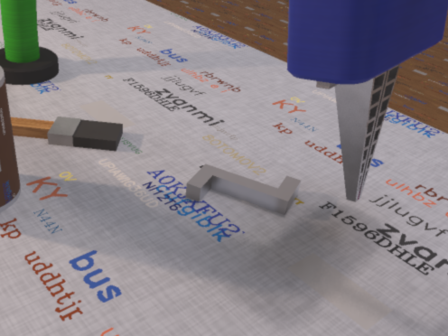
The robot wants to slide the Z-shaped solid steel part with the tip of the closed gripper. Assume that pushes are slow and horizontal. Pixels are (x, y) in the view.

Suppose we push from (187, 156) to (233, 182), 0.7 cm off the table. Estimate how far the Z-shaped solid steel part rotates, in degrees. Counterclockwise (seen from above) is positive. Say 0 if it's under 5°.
11
